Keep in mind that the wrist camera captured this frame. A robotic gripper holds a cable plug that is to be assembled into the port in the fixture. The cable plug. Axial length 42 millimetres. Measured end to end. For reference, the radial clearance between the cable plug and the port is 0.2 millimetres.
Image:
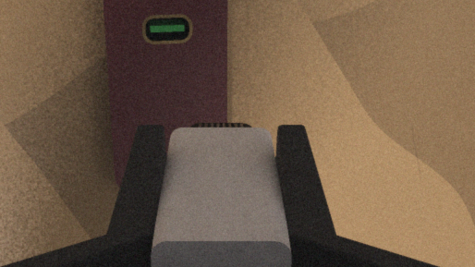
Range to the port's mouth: 19.7 cm
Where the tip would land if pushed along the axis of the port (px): x=185, y=27
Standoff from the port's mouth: 0.0801 m

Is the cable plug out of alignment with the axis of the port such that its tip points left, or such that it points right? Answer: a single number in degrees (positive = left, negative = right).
-7

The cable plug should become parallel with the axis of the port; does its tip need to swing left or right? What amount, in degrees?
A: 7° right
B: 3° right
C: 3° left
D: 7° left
D
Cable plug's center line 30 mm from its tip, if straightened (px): x=248, y=226
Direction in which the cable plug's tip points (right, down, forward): [0.02, -0.35, 0.94]
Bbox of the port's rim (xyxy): [145, 17, 189, 41]
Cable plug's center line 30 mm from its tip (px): x=221, y=227
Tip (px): x=220, y=138
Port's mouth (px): x=167, y=29
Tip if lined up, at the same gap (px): x=191, y=142
